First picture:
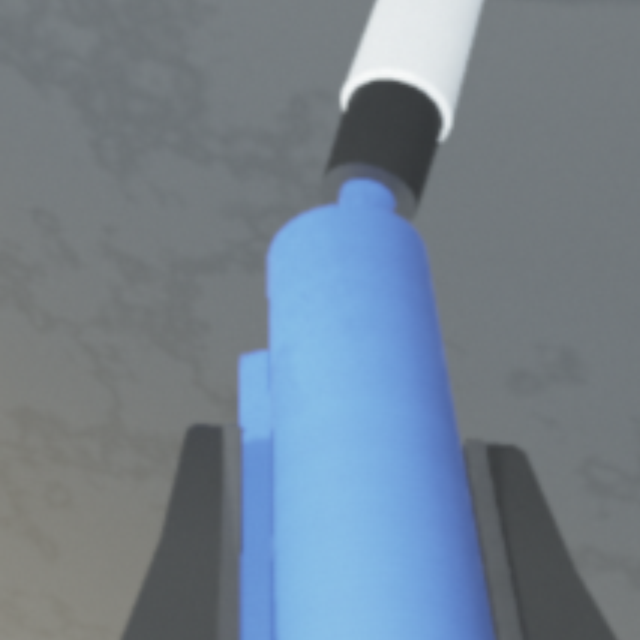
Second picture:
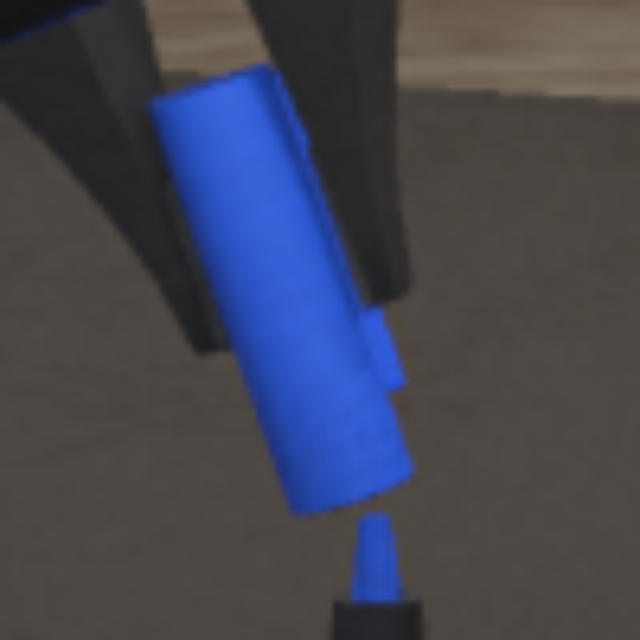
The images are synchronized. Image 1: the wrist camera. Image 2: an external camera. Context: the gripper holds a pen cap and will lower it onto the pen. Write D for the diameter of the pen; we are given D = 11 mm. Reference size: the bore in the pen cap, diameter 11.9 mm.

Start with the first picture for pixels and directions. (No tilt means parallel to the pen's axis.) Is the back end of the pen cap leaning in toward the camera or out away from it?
toward
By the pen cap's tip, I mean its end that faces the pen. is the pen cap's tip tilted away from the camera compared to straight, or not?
yes
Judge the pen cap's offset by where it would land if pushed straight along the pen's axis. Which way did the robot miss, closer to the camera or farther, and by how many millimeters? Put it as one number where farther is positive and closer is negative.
-5 mm
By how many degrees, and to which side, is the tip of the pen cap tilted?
16° to the left
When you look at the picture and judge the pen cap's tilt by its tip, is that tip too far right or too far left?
The tip is too far left.
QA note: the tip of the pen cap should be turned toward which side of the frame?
Right
